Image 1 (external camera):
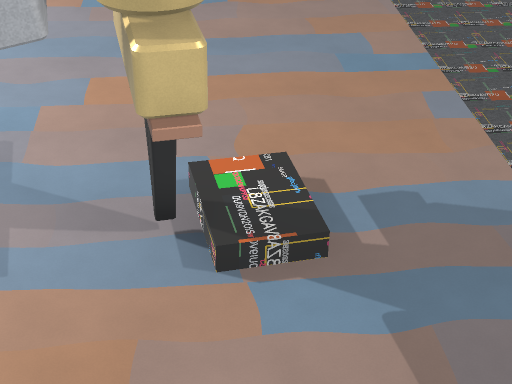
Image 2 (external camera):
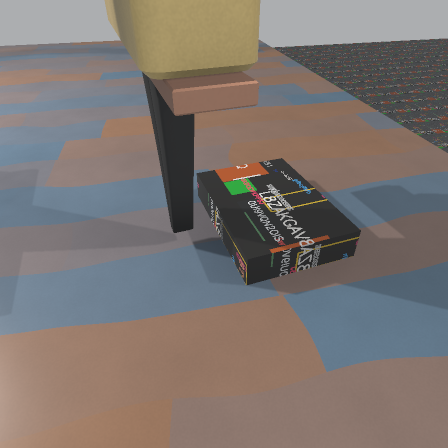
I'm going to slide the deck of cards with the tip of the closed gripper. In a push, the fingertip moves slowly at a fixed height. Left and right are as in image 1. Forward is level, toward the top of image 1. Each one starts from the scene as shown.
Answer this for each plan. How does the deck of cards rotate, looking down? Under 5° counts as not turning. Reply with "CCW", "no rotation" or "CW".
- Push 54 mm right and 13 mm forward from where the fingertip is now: no rotation
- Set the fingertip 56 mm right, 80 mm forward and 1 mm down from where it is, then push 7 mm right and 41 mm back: CW
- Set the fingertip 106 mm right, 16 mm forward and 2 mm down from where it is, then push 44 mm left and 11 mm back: CW
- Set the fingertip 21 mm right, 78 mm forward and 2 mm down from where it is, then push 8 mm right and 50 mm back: CCW
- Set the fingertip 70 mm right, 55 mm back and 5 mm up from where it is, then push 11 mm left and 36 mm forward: no rotation
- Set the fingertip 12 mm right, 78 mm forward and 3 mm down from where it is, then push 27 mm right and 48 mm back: no rotation
